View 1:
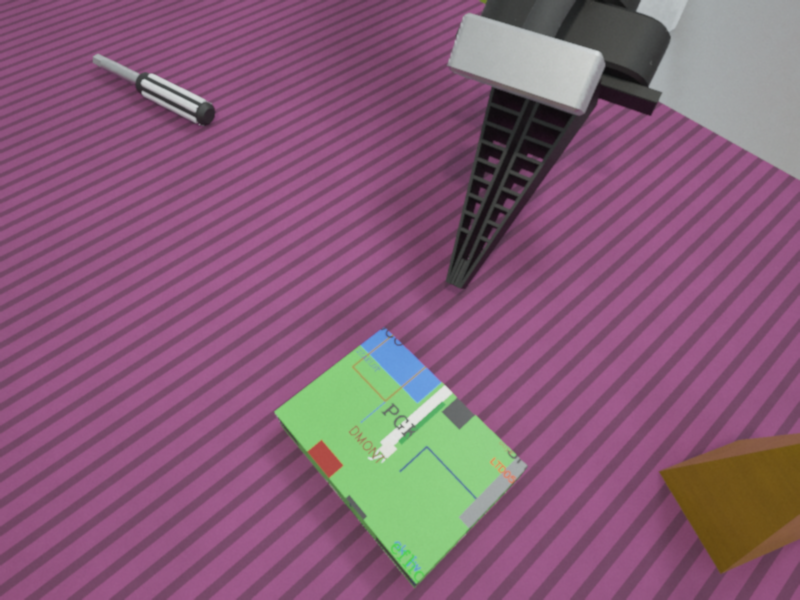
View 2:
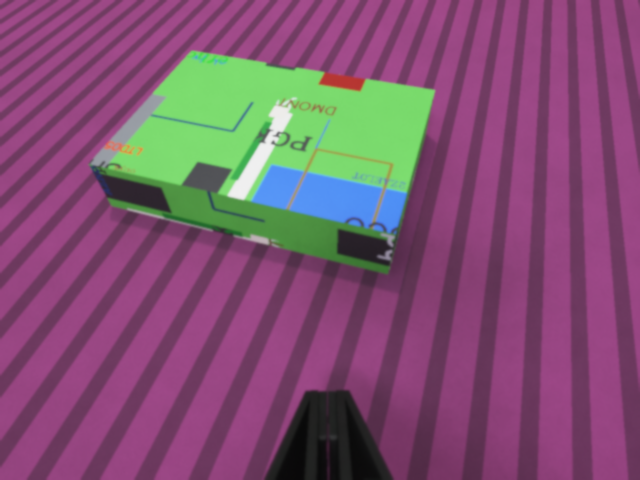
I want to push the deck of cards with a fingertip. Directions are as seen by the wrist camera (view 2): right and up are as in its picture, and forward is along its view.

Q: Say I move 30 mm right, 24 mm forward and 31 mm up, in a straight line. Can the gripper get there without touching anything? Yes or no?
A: Yes

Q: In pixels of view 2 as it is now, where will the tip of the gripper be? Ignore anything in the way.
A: [434, 273]

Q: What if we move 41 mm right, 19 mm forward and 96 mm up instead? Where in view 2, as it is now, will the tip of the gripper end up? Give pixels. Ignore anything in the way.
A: [481, 30]

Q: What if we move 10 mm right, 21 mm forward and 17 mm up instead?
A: [362, 327]

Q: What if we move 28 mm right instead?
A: [454, 423]

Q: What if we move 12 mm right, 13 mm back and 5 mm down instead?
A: [389, 476]
